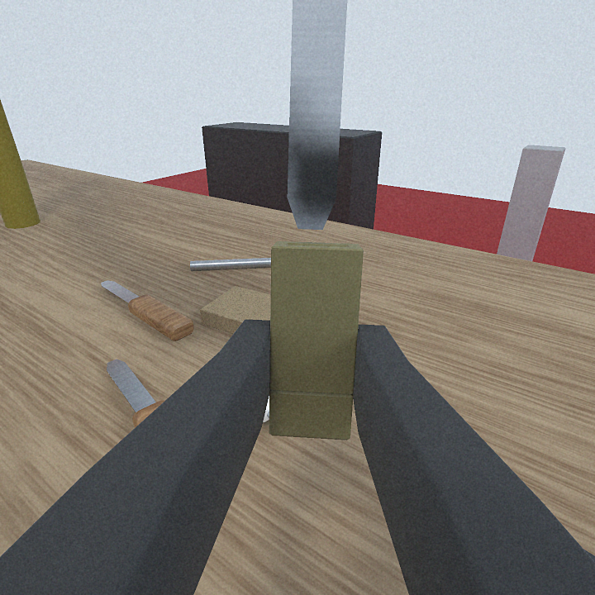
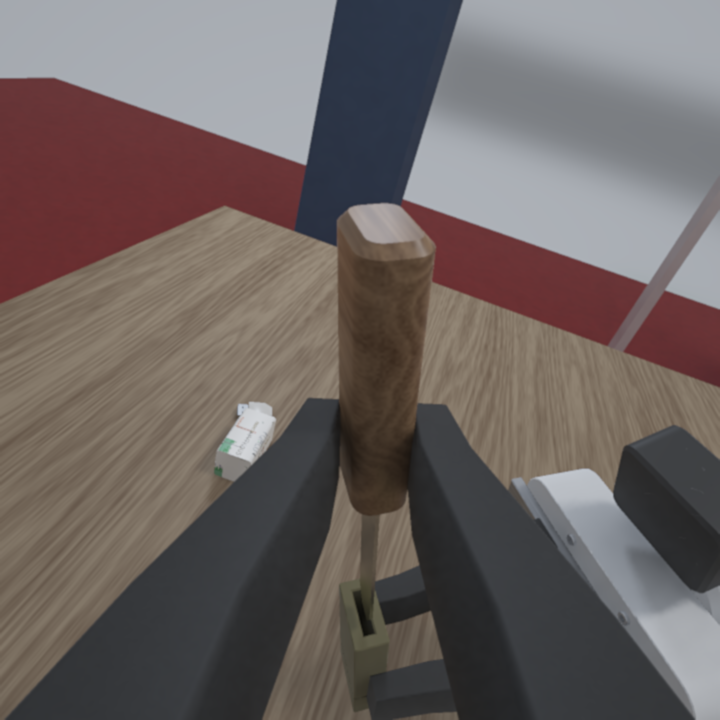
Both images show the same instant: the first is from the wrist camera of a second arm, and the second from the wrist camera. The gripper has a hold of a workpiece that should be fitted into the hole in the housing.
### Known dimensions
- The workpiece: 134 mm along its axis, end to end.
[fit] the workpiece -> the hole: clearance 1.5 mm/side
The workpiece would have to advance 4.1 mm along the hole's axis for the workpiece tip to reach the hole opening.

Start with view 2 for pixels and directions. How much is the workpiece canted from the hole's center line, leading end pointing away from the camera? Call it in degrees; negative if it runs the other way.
0
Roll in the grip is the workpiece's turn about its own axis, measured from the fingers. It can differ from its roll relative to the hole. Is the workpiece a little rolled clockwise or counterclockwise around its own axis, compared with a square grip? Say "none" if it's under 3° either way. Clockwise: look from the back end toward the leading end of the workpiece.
Counterclockwise
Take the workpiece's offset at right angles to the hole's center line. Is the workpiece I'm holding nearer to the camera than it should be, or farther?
It's nearer than it should be.
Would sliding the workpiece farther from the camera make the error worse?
No
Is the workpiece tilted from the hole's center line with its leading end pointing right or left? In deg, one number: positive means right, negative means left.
0
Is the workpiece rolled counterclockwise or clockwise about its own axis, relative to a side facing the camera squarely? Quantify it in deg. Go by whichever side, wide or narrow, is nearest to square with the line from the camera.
Counterclockwise, 17°
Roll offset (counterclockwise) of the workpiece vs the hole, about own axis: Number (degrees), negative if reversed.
0
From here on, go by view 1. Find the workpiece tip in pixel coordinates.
[310, 229]
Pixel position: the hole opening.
[317, 244]
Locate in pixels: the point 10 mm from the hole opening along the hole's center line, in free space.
[318, 206]
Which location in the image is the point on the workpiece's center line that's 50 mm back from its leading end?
[319, 14]
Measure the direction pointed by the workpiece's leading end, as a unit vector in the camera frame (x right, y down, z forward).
[-0.03, 0.97, 0.26]
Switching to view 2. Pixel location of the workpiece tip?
[365, 611]
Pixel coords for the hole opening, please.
[363, 611]
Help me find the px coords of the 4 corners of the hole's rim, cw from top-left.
[352, 591], [363, 588], [375, 633], [363, 636]
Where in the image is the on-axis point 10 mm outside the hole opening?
[363, 596]
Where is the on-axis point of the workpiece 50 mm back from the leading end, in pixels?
[369, 521]
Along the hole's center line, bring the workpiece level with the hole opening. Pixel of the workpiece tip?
[365, 617]
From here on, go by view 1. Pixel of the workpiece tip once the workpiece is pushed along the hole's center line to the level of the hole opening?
[309, 244]
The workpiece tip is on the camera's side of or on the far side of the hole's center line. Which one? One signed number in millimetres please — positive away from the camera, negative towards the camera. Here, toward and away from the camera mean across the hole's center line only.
-0.1
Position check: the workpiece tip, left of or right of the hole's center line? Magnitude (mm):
Left, 2.0 mm
